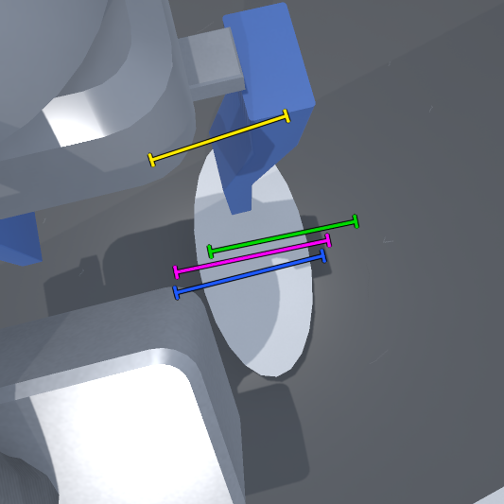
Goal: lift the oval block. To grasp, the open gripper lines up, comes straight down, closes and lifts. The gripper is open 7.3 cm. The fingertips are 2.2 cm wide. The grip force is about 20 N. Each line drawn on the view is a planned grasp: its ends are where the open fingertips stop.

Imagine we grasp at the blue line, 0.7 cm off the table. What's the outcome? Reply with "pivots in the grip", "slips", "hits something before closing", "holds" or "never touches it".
holds
